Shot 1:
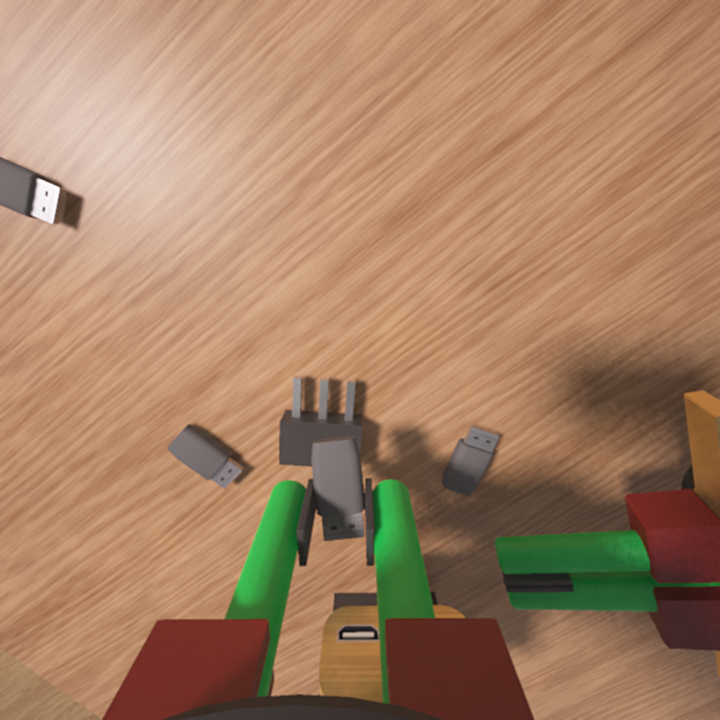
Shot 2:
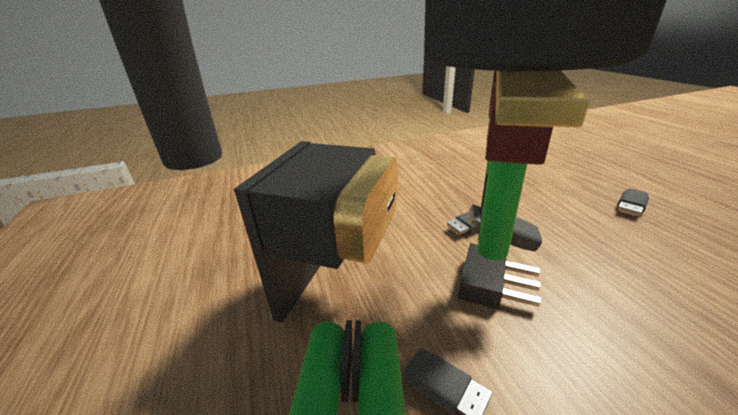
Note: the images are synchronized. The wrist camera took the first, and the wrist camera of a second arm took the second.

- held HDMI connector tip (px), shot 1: (344, 536)
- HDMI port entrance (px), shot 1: (358, 632)
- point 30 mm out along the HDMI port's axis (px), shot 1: (357, 567)
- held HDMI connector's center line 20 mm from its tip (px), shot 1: (338, 478)
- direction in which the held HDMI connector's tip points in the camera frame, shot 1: [0.11, 0.99, -0.06]
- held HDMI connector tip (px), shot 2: (470, 214)
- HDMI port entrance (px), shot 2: (391, 202)
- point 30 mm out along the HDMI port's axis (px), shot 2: (451, 210)
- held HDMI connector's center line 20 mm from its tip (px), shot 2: (508, 228)
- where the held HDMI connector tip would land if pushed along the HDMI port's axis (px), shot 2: (393, 204)
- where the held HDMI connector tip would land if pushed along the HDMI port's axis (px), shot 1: (346, 621)

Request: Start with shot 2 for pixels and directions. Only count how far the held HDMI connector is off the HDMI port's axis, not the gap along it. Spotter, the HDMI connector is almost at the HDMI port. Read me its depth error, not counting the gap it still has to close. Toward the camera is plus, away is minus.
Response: -6.1 mm

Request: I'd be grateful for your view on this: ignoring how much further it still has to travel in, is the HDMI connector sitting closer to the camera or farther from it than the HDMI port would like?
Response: farther

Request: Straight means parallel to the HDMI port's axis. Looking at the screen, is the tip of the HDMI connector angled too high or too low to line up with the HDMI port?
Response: Too high

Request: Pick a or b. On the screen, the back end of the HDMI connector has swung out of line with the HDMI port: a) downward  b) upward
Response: a

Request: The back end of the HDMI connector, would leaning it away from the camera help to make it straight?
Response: No

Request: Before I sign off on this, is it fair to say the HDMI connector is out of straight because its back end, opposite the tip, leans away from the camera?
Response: Yes

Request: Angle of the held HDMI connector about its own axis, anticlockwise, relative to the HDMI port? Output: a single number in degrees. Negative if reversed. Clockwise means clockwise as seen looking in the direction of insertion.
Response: 0

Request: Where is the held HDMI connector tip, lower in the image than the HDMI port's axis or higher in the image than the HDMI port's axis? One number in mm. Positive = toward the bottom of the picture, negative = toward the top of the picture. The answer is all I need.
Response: 1.0

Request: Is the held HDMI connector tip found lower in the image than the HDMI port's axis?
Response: yes

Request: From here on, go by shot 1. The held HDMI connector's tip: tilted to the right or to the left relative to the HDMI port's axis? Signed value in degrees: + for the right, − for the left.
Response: 5

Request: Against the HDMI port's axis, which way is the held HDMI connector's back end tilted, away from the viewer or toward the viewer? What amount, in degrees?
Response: 19° away

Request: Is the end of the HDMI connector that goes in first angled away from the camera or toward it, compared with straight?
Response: toward
